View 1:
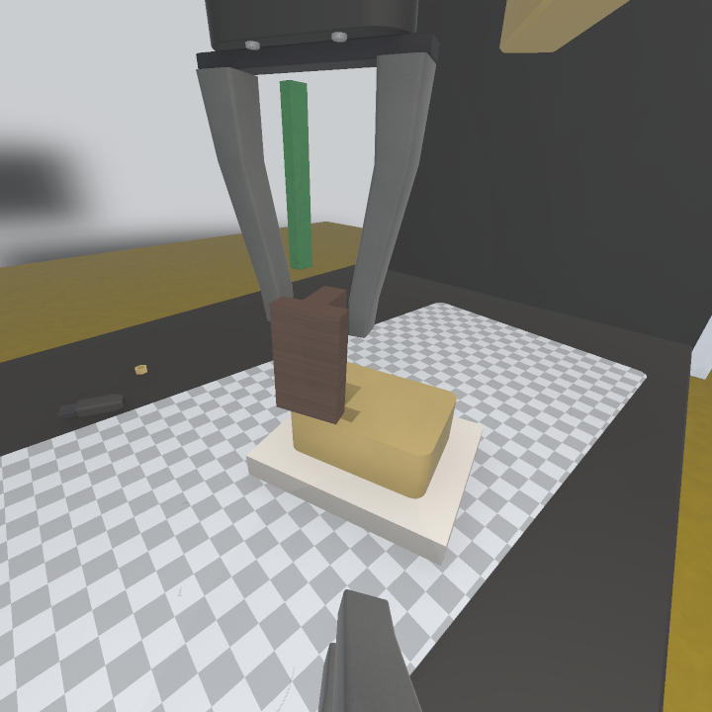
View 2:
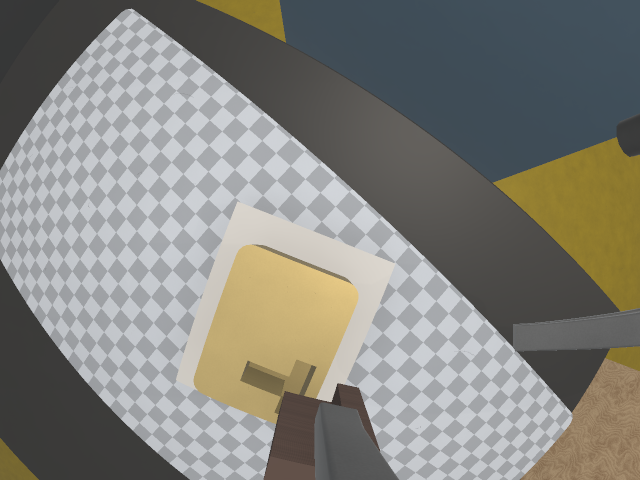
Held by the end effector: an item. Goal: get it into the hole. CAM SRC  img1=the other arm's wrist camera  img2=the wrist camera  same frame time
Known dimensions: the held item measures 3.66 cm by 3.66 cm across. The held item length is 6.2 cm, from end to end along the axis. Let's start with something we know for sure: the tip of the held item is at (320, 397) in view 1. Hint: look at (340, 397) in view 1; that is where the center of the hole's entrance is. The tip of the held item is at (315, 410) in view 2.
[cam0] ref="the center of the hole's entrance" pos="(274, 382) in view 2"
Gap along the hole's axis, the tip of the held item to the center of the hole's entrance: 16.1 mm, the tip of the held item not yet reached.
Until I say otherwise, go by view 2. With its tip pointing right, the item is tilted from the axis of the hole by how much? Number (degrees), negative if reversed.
0

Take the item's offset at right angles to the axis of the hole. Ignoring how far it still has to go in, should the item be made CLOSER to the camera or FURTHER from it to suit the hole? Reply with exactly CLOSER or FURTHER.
CLOSER

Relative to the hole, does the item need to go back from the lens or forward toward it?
Forward toward the lens, 5.0 mm.

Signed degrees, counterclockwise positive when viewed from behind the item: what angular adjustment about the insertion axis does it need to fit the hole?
-6

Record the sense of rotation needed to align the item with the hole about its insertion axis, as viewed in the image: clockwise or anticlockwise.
clockwise
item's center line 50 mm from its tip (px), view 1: (320, 319)
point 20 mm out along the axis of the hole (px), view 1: (340, 372)
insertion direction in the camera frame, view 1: [-0.03, 0.87, 0.49]
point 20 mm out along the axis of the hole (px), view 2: (269, 397)
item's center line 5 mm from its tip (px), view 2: (315, 414)
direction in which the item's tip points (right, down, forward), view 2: [-0.01, 0.04, 1.00]
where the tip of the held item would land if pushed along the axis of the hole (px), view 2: (315, 397)
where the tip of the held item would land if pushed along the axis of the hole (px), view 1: (320, 419)

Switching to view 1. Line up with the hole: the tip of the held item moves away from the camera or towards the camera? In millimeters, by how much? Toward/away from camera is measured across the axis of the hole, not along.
away, 21.7 mm

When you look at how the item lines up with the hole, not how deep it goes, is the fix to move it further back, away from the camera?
Yes

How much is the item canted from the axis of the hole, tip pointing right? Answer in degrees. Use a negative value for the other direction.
-1

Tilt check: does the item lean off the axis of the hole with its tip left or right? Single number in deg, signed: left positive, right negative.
1
